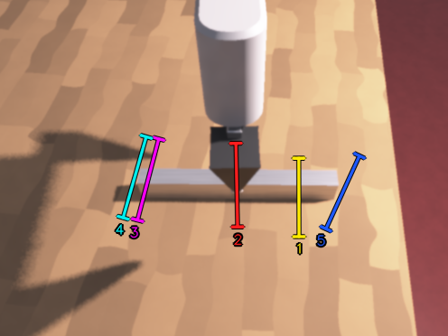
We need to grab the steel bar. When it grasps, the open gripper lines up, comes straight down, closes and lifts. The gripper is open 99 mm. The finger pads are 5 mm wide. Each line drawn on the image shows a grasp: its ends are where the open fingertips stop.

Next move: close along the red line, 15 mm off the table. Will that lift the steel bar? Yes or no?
Yes
